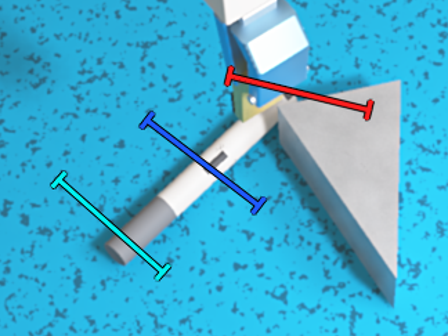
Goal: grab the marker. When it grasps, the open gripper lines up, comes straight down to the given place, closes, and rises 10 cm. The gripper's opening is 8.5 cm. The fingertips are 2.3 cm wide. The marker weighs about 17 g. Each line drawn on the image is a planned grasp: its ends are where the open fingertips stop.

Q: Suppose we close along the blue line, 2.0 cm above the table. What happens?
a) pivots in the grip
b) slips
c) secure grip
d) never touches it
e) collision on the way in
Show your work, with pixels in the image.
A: Open fingertips: [147, 120] and [258, 205]
Way in: clear.
Between the pads: nothing. They close 0.4 cm short of it.
Answer: d
